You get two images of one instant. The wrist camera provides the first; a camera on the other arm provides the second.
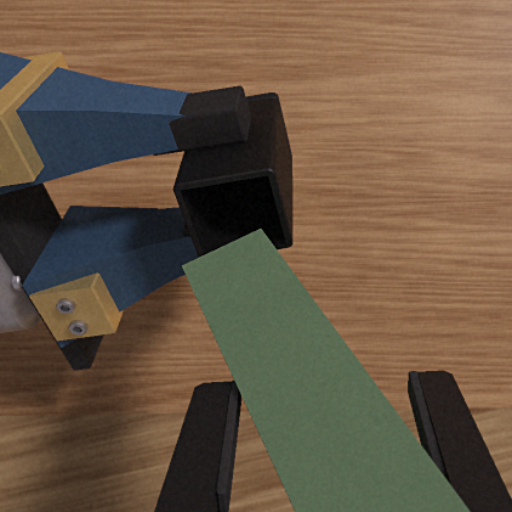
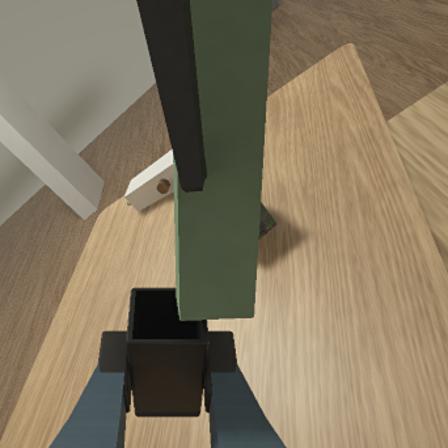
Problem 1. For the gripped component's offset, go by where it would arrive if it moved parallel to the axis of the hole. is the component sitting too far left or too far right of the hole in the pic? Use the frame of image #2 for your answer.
too far right
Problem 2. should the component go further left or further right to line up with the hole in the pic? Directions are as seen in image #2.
further left
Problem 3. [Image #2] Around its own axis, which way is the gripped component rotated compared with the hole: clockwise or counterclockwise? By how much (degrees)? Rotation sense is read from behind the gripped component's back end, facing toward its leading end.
2° counterclockwise
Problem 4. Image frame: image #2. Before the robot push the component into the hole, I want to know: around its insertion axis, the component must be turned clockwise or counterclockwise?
Clockwise
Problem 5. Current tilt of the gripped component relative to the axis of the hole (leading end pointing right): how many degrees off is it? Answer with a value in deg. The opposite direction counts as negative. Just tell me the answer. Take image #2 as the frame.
3
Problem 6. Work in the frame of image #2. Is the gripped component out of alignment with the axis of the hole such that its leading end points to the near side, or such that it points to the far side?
Near side
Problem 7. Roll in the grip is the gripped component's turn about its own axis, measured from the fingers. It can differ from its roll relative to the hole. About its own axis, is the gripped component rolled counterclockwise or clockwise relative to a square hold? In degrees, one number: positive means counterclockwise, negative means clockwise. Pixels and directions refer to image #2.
13
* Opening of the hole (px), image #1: (235, 218)
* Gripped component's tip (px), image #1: (234, 277)
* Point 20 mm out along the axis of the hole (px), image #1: (227, 278)
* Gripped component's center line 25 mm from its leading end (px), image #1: (274, 345)
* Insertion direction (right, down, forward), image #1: [-0.08, -0.54, 0.84]
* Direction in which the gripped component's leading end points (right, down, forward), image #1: [-0.47, -0.40, 0.79]
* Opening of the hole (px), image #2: (167, 313)
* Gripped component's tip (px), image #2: (212, 305)
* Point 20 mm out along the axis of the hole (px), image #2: (167, 260)
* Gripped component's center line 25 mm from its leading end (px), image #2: (213, 215)
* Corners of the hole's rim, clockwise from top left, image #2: (135, 289), (199, 289), (203, 339), (131, 339)
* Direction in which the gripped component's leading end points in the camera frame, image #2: [0.03, 0.92, 0.38]
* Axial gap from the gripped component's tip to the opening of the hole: 0.0061 m
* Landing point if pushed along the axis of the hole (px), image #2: (210, 320)
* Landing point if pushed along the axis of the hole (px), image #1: (236, 260)
